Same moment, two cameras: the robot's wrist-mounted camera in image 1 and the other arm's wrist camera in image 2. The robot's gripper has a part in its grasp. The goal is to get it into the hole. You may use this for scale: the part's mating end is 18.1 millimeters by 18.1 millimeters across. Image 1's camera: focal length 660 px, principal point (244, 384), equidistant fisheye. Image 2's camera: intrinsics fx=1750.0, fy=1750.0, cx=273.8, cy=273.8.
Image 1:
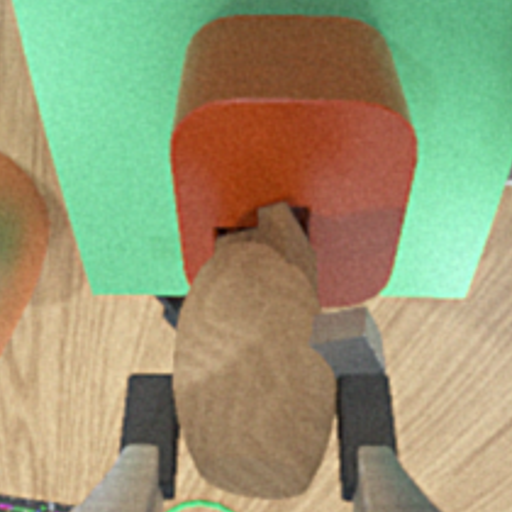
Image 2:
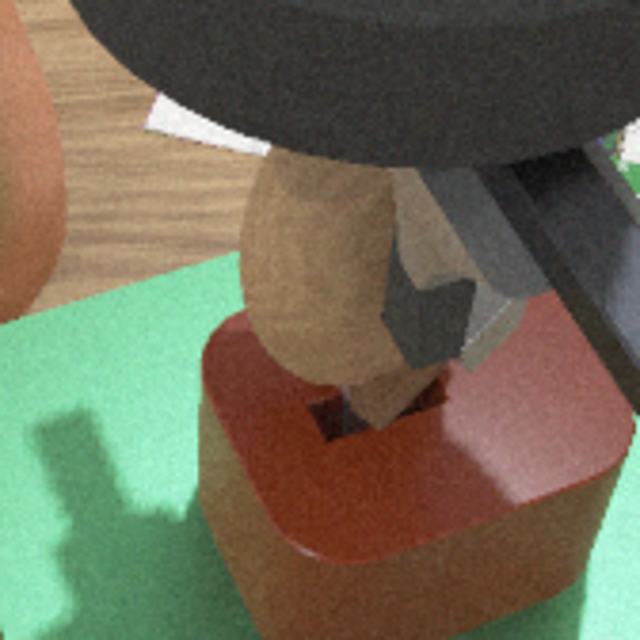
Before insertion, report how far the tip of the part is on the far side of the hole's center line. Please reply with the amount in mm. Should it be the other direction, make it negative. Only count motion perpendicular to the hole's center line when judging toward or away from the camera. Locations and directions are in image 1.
-2.3

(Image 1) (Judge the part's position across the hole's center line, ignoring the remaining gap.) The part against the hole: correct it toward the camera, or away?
away

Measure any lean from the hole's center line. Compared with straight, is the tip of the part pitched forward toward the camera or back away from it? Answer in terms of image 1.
The tip is pitched forward toward the camera.

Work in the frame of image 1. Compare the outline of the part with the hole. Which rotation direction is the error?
Counterclockwise
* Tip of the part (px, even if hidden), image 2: (374, 360)
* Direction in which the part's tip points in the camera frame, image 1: [0.03, -0.90, 0.42]
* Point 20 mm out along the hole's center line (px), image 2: (371, 287)
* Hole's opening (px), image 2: (360, 369)
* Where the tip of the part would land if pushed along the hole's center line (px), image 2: (374, 365)
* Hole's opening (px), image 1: (261, 241)
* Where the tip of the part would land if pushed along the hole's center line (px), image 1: (261, 233)
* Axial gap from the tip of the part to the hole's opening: 1.1 mm
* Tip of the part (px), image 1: (261, 237)
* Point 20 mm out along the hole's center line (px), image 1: (261, 315)
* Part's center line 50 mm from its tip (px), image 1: (255, 469)
